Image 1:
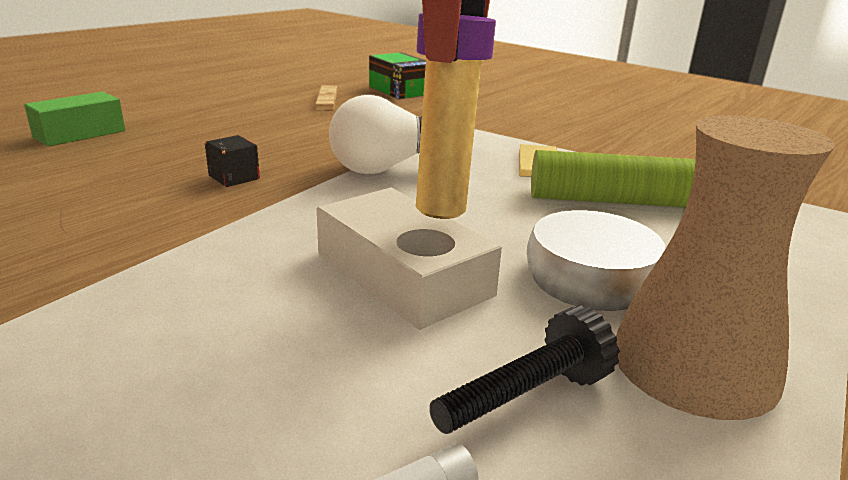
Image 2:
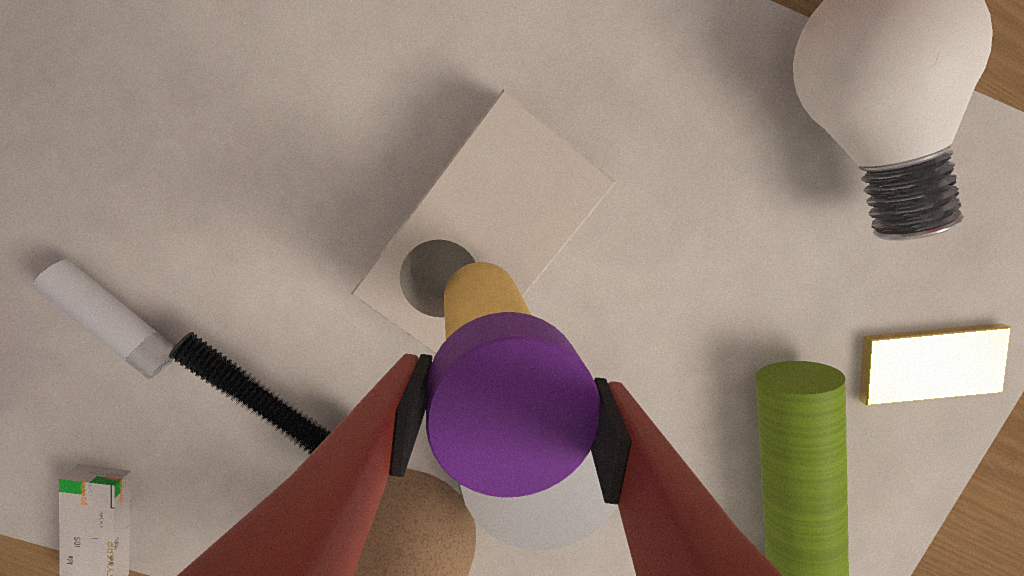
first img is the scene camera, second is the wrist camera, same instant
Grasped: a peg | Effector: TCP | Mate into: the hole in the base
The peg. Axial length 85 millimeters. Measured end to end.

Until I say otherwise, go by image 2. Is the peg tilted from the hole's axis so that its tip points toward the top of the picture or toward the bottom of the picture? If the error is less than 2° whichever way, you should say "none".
none
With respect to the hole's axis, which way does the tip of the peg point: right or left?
Left
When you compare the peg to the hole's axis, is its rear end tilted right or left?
Right
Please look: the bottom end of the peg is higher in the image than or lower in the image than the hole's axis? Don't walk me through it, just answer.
Lower
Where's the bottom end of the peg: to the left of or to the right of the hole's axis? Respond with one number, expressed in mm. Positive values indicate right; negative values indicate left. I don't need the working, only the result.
13.6
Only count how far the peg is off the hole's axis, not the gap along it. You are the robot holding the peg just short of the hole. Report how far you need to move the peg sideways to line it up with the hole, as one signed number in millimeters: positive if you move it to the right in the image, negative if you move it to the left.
-13.6 mm
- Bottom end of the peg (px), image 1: [440, 211]
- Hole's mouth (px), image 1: [425, 242]
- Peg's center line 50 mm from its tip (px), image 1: [450, 102]
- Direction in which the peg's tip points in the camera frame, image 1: [-0.07, 0.92, 0.38]
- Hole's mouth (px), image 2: [439, 279]
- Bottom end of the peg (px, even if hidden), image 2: [480, 296]
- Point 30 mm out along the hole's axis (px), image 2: [430, 302]
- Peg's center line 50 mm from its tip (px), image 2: [496, 351]
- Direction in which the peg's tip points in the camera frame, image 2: [-0.13, -0.25, 0.96]
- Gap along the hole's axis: 9.7 mm
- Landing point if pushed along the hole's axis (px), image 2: [480, 289]
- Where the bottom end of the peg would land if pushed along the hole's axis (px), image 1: [439, 230]
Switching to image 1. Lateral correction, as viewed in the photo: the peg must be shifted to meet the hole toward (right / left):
Left
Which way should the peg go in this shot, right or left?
It should go left.
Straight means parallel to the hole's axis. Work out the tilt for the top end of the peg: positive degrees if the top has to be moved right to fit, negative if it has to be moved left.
-2°
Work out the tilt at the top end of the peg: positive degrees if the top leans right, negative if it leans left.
+2°
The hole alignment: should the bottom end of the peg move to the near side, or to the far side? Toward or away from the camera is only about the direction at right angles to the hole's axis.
Near side
